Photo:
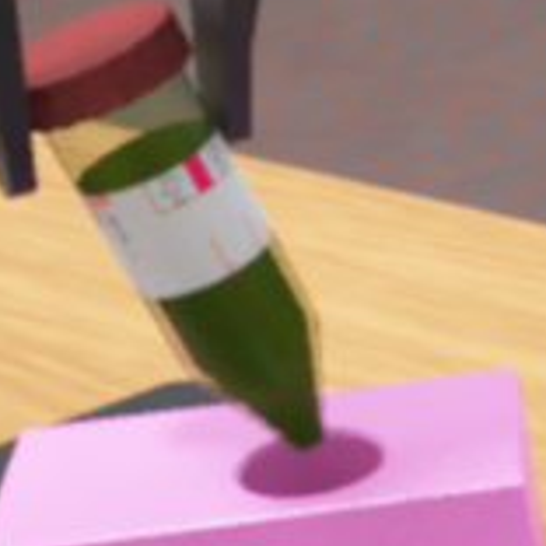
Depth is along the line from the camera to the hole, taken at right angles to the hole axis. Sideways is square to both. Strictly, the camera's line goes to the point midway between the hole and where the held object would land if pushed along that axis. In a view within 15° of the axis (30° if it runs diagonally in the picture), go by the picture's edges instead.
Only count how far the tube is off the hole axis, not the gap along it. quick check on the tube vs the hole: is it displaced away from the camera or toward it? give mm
away from the camera, 6 mm
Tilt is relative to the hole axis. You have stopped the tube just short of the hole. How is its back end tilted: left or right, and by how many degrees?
Left, 15°
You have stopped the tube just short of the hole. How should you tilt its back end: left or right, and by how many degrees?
Right, 15°
